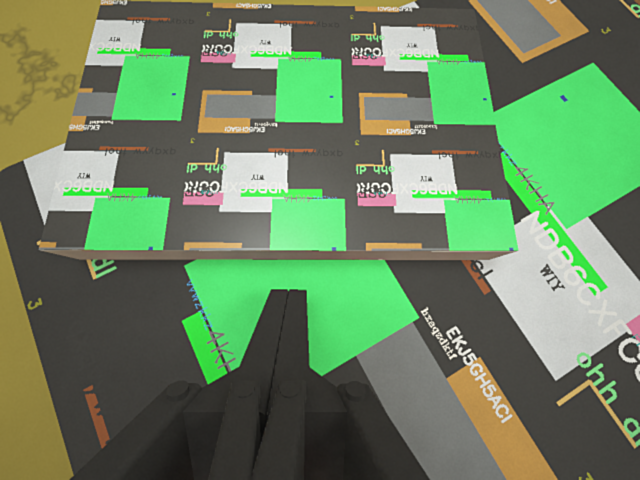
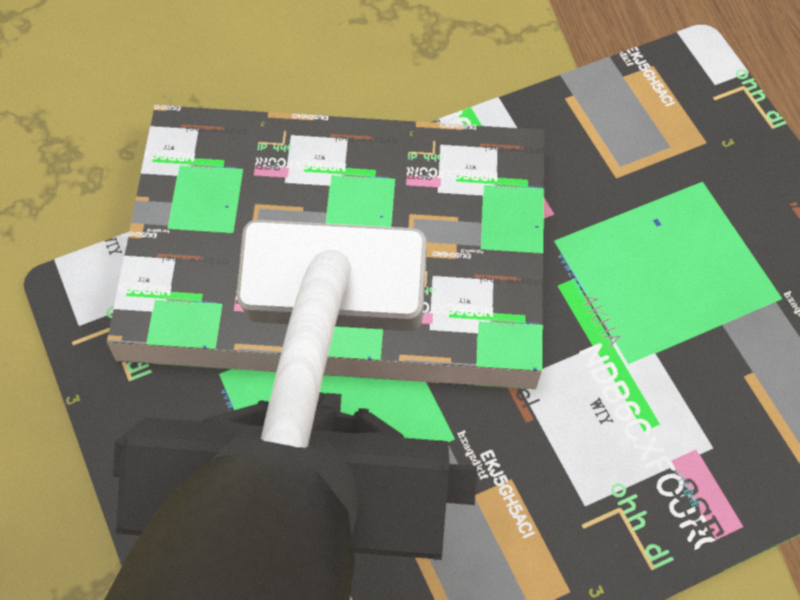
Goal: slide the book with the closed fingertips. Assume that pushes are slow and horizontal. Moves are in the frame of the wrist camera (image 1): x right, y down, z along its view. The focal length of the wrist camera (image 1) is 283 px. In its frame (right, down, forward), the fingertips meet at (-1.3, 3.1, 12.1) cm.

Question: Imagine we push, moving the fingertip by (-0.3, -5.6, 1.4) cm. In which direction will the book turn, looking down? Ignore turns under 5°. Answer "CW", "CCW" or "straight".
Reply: straight

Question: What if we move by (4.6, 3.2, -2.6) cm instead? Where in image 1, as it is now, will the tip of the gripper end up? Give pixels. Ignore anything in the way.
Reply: (416, 427)
